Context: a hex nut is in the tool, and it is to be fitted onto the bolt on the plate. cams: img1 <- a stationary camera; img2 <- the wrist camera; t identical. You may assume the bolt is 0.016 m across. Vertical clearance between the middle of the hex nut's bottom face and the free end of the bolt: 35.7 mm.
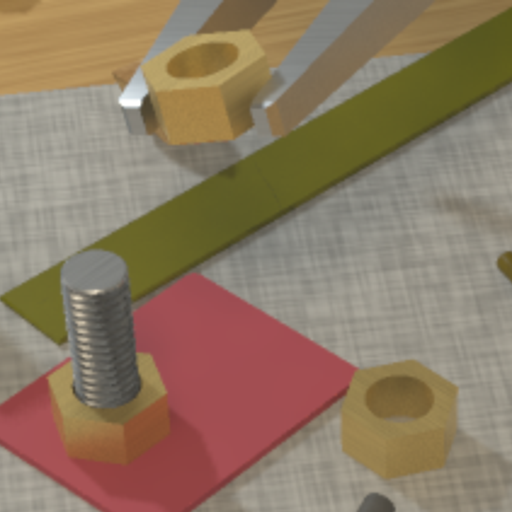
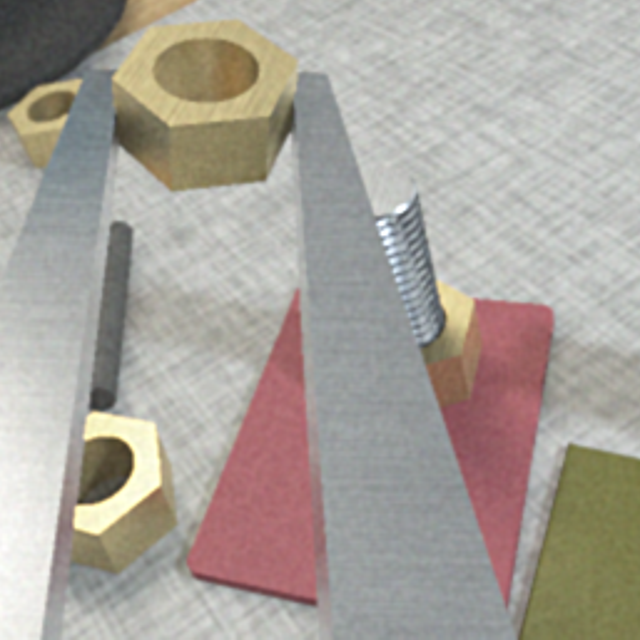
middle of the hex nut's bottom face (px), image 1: (218, 114)
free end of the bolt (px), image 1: (94, 270)
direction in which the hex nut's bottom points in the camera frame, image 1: [0.20, 0.76, 0.62]
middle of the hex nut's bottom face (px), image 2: (205, 134)
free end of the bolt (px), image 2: (375, 190)
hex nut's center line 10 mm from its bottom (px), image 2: (205, 87)
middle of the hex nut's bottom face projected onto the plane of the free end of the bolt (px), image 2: (255, 290)
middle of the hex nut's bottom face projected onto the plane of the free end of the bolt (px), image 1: (226, 239)
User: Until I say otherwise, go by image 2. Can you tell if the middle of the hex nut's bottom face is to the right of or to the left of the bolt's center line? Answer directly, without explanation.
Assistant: left
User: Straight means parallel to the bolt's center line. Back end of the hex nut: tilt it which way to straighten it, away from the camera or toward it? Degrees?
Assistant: Away from the camera, 6°
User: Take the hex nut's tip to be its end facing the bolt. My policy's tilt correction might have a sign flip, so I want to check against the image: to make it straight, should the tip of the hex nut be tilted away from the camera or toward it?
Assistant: The tip should be tilted toward the camera.
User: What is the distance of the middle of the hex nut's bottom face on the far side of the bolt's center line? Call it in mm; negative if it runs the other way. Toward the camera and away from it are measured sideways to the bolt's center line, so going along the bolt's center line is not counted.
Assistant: -18.3
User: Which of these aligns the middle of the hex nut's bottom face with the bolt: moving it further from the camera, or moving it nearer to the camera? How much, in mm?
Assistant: 18.3 mm further
